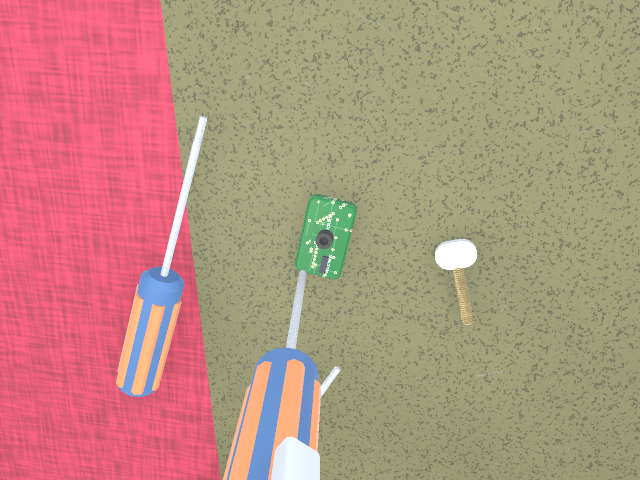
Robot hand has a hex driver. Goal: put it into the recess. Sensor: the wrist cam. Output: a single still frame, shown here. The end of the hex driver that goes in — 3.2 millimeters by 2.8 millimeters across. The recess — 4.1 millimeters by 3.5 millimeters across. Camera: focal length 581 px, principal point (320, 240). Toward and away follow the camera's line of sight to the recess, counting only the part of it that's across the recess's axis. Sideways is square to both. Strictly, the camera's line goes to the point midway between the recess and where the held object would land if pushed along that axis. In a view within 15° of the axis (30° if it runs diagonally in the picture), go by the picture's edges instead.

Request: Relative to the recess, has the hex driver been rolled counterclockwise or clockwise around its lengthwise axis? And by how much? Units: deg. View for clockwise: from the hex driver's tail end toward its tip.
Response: Hard to tell from this view: probably between 45° clockwise and 12° clockwise. I'd look again from closer, or from another side.
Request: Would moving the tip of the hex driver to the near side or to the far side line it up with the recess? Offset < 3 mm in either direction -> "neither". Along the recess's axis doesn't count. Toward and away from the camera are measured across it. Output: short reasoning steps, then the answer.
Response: Tip at (302, 273), recess at (323, 241)
Gap along the axis ≈ 0.3 mm
Pushed straight in, it lands at (303, 272)
Its miss has a component of 36.9 px to the far side
Scale that way ≈ 2.18 px/mm
Offset = 36.9 / 2.18 = 16.9 mm
So: near side
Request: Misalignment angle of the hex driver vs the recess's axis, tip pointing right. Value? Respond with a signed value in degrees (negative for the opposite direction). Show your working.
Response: Tip at (302, 273)
50 mm back along its center line: (293, 332)
If it were straight, that would be at (276, 333)
The difference has a component of 14.7 px right
At about 2.93 px/mm, that's 14.7 / 2.93 = 5.0 mm
Its tail end leans asin(5.0 / 50) = 6° that way, so its tip points left
So: -6
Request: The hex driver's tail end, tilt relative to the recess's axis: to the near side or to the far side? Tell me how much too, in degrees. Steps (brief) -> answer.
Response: If it were straight, the hex driver would be seen about 27° from end-on
It's seen about 24° from end-on
Its tail end leans 27 - 24 = 3° to the near side, so its tip points to the far side
So: near side, 3°
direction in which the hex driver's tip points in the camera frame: [0.04, -0.35, 0.94]
